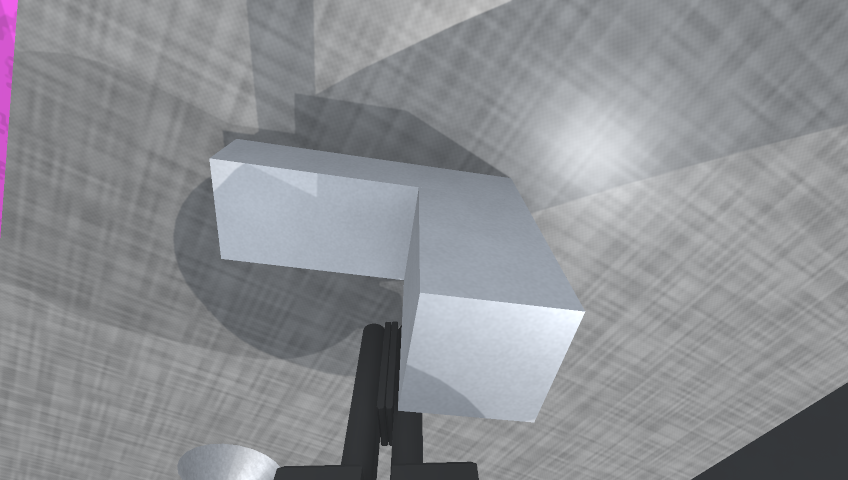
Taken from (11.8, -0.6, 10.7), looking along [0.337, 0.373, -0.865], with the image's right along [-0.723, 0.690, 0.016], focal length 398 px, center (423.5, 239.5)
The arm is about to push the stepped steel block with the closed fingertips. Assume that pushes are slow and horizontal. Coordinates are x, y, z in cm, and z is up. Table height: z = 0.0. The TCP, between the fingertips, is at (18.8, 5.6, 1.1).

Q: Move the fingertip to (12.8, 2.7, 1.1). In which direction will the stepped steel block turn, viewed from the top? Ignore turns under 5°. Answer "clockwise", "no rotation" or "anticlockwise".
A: anticlockwise

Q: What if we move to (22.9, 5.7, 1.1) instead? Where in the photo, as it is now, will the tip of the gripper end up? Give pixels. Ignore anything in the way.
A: (317, 400)
